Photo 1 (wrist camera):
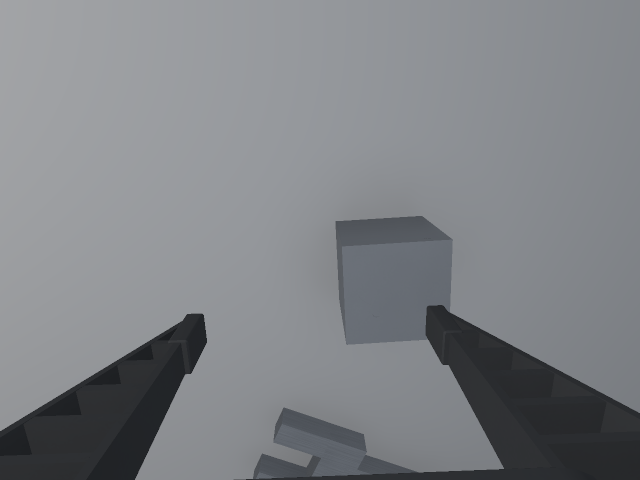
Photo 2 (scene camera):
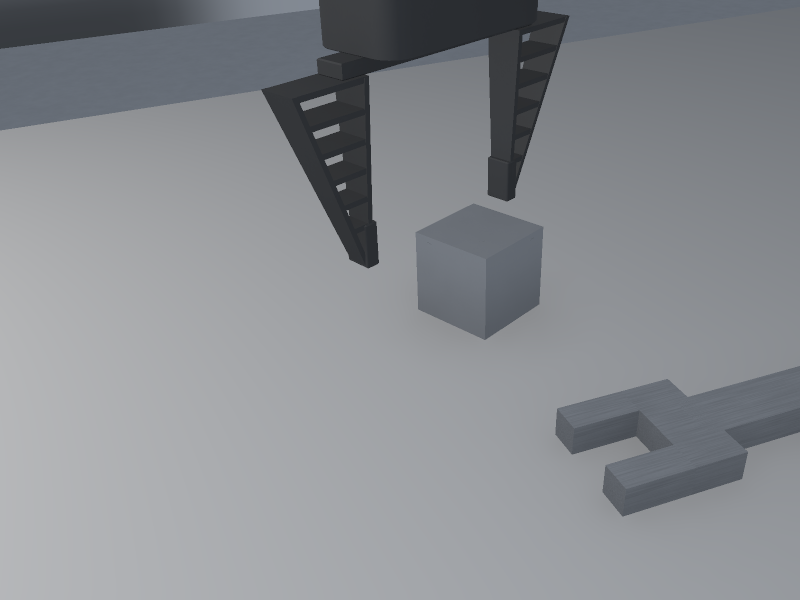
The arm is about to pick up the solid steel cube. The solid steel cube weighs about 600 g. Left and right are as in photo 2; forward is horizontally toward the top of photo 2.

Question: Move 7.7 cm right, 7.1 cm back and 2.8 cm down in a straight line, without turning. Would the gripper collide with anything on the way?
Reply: No
